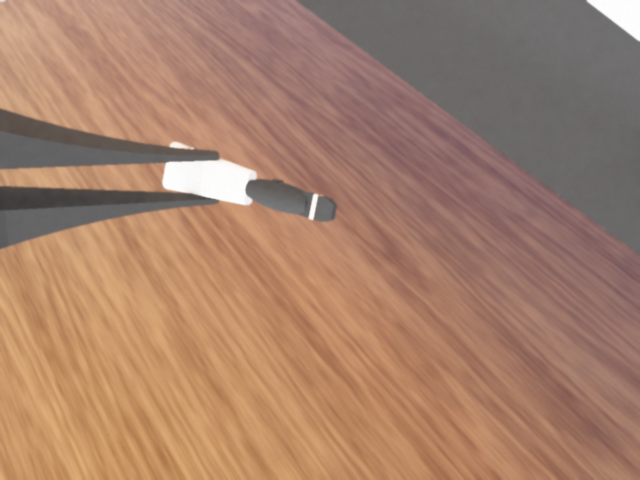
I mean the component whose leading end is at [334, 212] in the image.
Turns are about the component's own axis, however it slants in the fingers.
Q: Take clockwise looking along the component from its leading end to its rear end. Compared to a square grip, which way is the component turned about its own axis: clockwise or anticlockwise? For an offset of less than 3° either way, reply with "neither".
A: Clockwise
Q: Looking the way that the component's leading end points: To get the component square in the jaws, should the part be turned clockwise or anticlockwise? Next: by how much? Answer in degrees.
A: Clockwise, 18°
